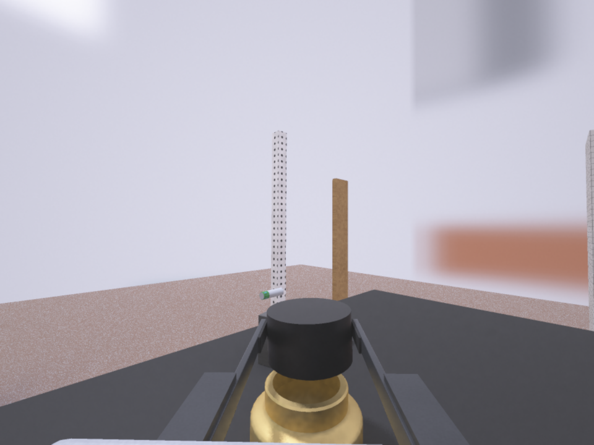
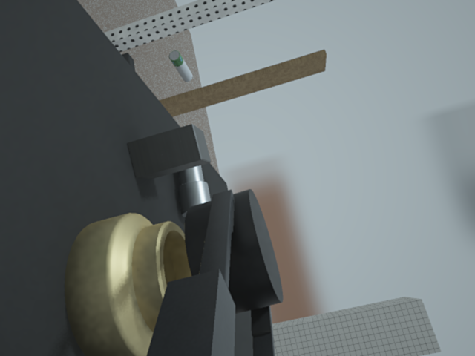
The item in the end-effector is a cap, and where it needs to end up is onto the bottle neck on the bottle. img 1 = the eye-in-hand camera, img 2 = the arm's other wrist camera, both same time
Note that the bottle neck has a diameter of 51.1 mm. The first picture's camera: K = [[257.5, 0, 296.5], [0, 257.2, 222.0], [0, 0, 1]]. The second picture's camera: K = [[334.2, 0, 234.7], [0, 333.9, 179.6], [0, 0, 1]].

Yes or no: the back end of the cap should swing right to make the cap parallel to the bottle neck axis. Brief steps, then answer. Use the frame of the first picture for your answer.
Leading end at (310, 356)
30 mm back along its center line: (308, 310)
If it were straight, that would be at (310, 310)
The difference has a component of 1.6 px left
At about 1.52 px/mm, that's 1.6 / 1.52 = 1.1 mm
Its back end leans asin(1.1 / 30) = 2° that way, so its leading end points right
Answer: Yes
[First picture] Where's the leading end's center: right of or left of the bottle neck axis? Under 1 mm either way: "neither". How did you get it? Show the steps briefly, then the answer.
Leading end at (310, 356), bottle neck at (306, 381)
Gap along the axis ≈ 10.7 mm
Pushed straight on, it lands at (310, 372)
Its miss has a component of 3.7 px right
Scale that way ≈ 1.57 px/mm
Offset = 3.7 / 1.57 = 2.4 mm
Answer: Right
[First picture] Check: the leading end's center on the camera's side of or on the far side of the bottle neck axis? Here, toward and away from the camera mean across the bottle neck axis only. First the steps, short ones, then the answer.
The first picture: leading end at (310, 356), bottle neck at (306, 381)
The second picture: leading end at (206, 259), bottle neck at (181, 273)
Let g be the gap along the axis, d the offset away from the first picture's camera, and s the offset to the right in the first picture
s ≈ 2.3 mm
In the first picture it looks 13.9 mm out along the axis: 0.86 g + 0.5 d = 13.9
In the second picture it looks -3.7 mm across the axis (down is positive): -0.61 d + 0.8 s = -3.7
Solving: g = 10.9 mm, d = 9.1 mm
Answer: Far side
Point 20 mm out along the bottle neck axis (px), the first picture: (306, 348)
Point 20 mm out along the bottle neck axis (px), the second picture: (222, 263)
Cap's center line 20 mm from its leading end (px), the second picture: (244, 249)
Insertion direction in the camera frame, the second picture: [-0.96, 0.26, 0.13]
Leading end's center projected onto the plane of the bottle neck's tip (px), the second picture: (186, 264)
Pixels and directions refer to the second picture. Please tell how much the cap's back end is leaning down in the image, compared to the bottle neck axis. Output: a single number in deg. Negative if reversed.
-2
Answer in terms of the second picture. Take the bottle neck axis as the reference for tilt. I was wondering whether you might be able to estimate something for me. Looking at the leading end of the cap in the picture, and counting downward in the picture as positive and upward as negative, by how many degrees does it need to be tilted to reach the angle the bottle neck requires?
-2°
